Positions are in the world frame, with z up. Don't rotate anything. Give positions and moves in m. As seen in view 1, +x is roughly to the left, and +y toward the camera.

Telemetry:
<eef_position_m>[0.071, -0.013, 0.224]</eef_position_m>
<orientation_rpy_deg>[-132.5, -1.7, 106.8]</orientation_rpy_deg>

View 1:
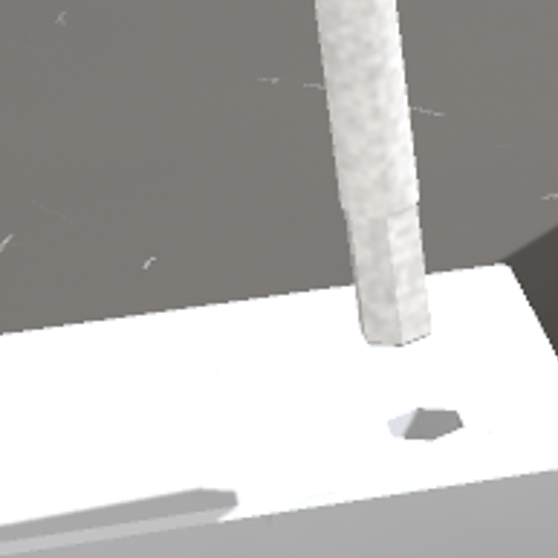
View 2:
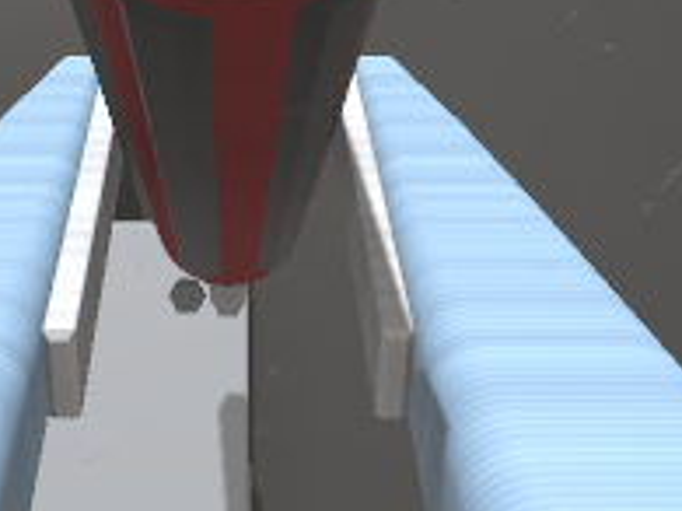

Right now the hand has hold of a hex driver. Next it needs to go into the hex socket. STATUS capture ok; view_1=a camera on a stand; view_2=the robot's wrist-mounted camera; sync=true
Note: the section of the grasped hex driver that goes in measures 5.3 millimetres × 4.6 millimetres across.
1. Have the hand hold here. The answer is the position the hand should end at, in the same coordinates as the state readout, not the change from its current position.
[0.071, -0.013, 0.224]
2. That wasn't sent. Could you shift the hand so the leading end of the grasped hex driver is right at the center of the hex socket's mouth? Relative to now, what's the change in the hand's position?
[0.000, -0.006, -0.010]
